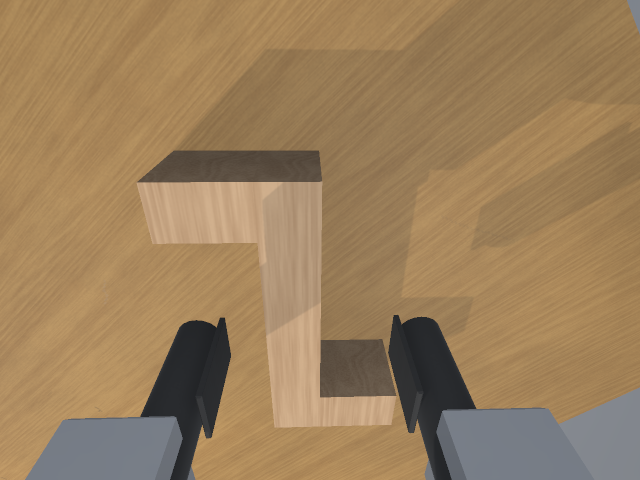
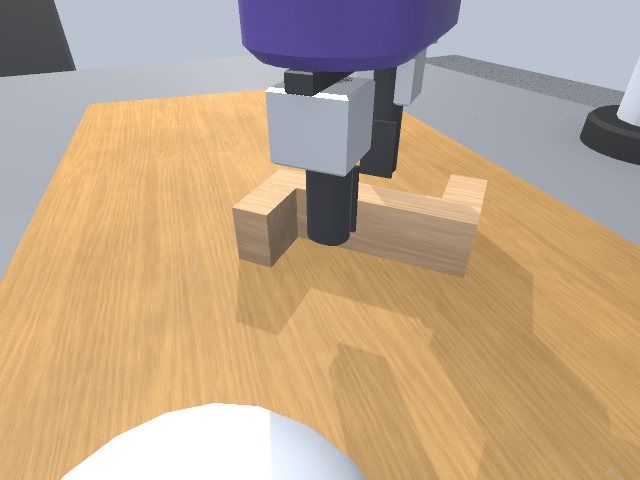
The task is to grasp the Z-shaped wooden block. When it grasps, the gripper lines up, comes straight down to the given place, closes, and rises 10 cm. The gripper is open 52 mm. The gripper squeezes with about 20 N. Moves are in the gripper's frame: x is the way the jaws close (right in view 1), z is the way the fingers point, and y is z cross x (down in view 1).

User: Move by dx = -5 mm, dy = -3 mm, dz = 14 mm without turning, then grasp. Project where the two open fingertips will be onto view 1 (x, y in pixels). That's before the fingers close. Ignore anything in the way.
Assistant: [221, 300] and [369, 298]

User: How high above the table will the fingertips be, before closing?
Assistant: 12 mm

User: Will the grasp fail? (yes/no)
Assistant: no

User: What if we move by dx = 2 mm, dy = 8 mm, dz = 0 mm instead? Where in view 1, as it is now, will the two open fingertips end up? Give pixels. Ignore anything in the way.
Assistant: [236, 355] and [392, 352]
